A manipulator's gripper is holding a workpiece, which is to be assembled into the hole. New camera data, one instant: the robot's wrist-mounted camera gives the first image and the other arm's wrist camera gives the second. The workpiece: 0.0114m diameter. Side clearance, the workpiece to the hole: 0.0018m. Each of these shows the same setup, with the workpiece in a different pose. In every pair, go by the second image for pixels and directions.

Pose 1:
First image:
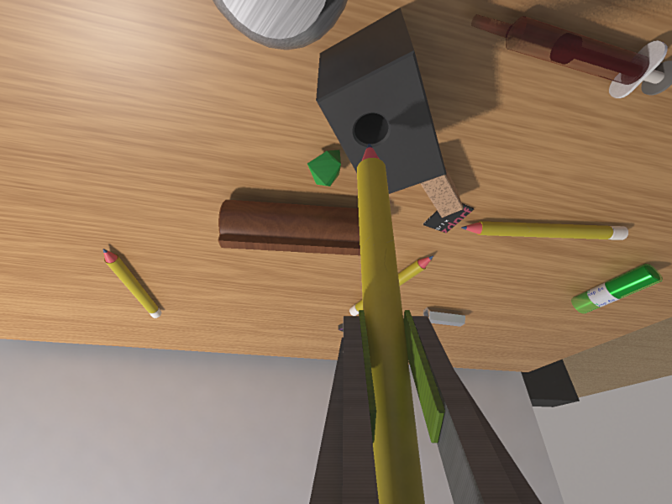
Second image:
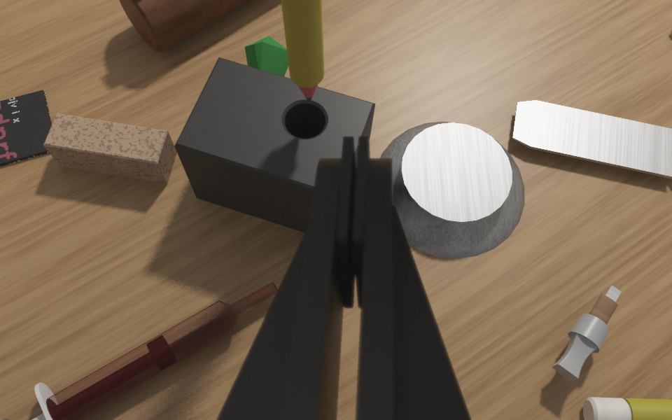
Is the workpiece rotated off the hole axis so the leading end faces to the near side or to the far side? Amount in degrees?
2° to the near side

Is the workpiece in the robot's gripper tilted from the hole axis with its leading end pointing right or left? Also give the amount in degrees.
2° right

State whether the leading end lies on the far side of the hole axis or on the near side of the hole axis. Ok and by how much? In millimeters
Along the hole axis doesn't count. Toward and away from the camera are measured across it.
0.8 mm to the far side

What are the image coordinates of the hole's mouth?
(305, 119)

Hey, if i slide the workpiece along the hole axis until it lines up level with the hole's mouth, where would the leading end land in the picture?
(309, 117)

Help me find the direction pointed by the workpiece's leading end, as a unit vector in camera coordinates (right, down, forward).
[0.01, 0.43, 0.90]

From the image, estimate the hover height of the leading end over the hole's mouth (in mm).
11.3

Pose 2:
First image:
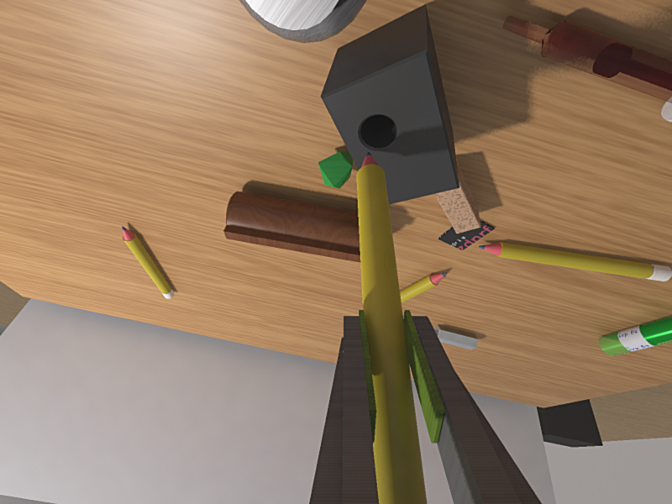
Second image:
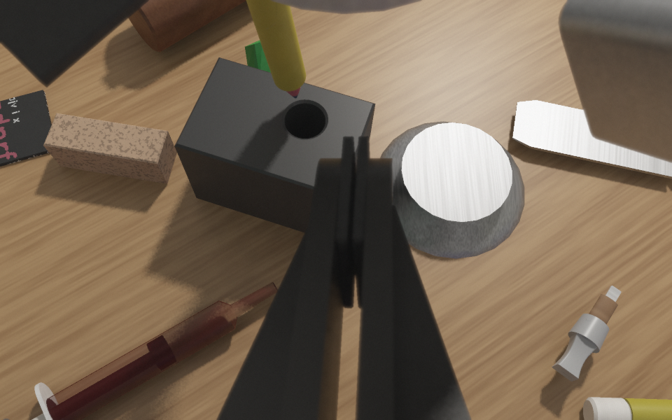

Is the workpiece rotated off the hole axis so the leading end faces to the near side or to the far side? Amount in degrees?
5° to the far side

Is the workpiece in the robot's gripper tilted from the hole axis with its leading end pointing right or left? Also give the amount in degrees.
6° right

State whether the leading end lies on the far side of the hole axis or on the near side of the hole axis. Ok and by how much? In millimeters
8.2 mm to the far side

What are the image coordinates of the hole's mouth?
(305, 119)

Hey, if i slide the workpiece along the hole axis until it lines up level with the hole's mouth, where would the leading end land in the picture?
(295, 100)

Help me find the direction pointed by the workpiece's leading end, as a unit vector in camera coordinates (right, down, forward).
[0.08, 0.30, 0.95]

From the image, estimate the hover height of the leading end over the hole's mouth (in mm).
2.2

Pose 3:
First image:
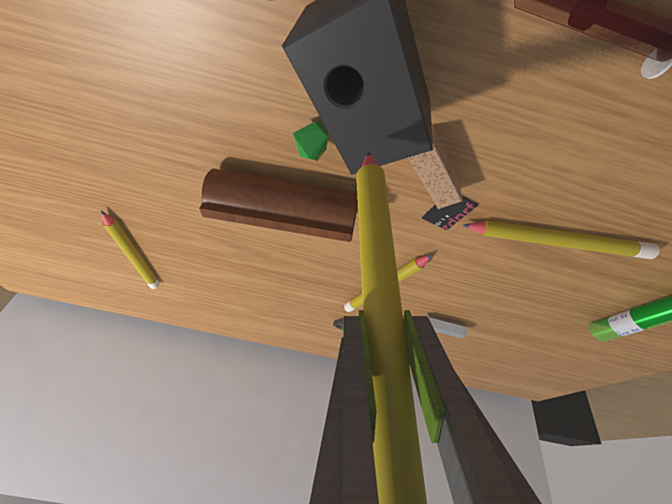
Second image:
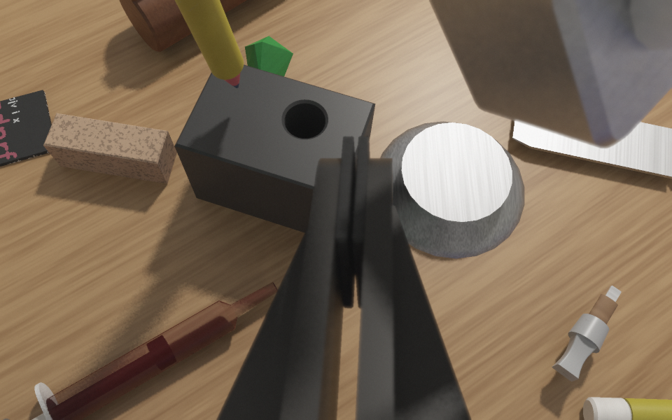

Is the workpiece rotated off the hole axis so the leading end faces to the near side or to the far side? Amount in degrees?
4° to the far side

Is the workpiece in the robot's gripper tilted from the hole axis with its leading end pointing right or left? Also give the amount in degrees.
7° right

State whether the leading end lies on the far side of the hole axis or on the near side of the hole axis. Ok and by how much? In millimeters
10.1 mm to the far side

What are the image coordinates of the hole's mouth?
(305, 119)

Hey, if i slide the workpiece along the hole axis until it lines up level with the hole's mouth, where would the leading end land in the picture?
(240, 102)

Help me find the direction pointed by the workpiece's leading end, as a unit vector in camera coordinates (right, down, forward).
[0.07, 0.31, 0.95]

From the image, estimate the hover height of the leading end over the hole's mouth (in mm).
9.8

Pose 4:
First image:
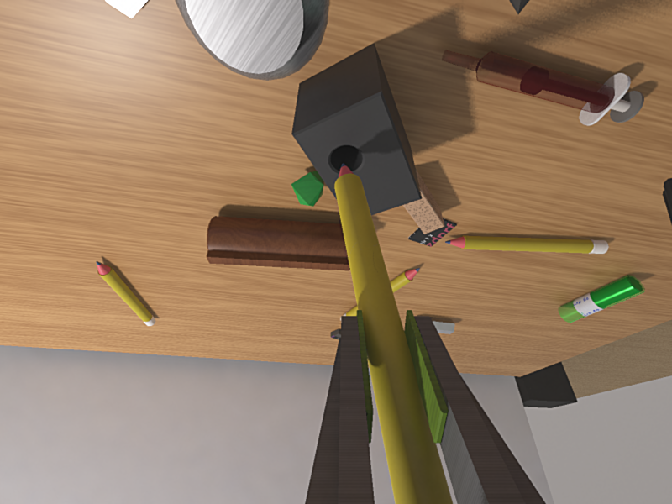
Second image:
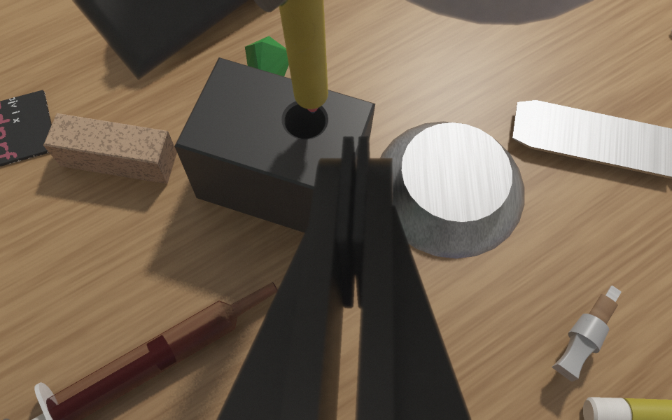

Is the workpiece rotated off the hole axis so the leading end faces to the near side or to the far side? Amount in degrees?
8° to the far side

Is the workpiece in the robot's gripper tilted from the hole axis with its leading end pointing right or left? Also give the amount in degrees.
3° right

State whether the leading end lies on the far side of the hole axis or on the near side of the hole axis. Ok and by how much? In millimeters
0.8 mm to the near side

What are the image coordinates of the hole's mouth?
(305, 119)

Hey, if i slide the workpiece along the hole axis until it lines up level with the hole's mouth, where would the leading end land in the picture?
(313, 121)

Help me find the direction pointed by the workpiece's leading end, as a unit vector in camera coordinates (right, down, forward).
[0.01, 0.26, 0.96]

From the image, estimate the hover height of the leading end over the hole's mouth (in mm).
6.2
